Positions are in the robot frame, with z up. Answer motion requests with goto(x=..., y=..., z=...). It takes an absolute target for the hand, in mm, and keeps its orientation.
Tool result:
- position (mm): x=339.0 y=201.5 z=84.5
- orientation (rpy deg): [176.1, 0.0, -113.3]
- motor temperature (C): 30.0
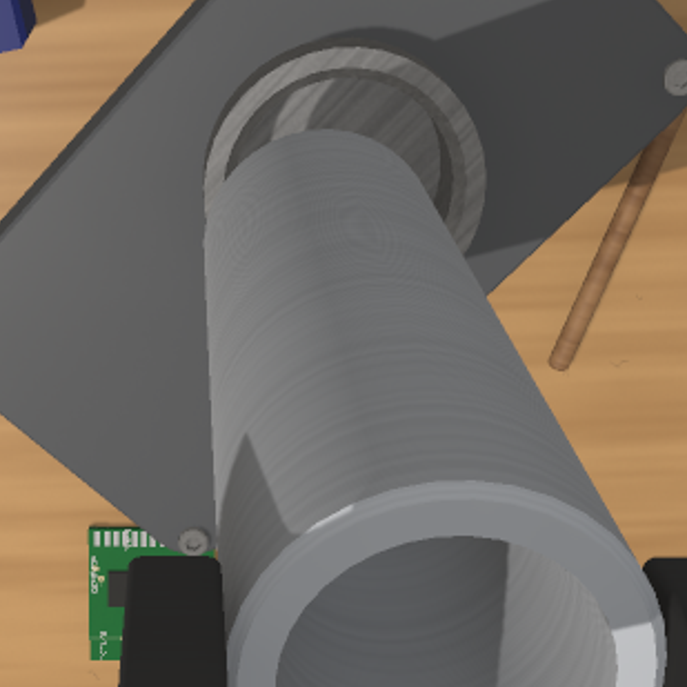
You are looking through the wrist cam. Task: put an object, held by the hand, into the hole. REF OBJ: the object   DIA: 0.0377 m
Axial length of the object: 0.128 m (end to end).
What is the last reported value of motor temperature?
30.0 C
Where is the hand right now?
x=339.0 y=201.5 z=84.5
